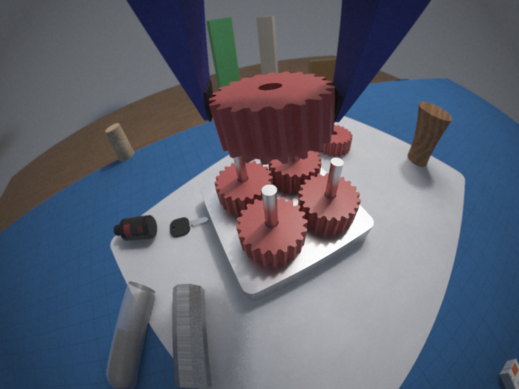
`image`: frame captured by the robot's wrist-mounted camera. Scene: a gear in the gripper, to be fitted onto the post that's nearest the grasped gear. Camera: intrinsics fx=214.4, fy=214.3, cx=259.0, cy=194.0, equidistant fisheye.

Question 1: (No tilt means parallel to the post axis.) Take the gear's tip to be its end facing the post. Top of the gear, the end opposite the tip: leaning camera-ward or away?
Away

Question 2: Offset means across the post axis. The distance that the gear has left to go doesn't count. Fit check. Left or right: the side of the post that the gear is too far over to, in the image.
Right

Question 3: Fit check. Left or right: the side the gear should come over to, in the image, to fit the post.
Left

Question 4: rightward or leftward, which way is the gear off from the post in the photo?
rightward

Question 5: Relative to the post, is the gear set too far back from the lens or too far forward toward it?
Too far forward toward the lens, 4.1 mm.

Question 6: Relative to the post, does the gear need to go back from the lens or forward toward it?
Back from the lens, 4.1 mm.

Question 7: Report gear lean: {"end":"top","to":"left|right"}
{"end":"top","to":"left"}

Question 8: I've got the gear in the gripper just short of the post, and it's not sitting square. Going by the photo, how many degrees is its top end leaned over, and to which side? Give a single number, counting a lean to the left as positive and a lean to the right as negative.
4°
